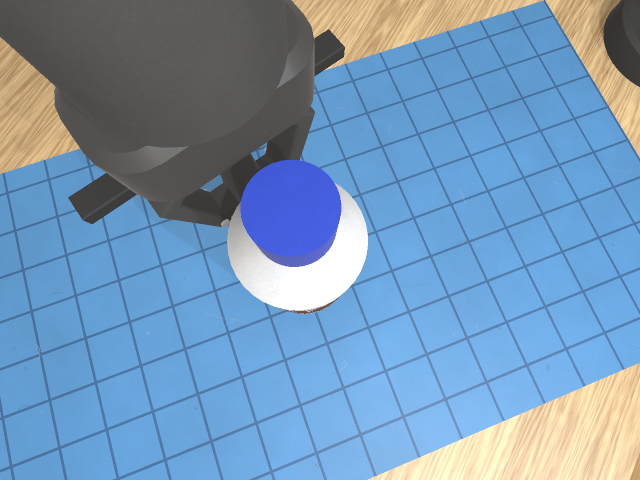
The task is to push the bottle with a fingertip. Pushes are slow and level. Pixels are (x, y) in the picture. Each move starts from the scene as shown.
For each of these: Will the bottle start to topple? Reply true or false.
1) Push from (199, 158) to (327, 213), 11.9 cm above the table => true
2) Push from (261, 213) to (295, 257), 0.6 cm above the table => false
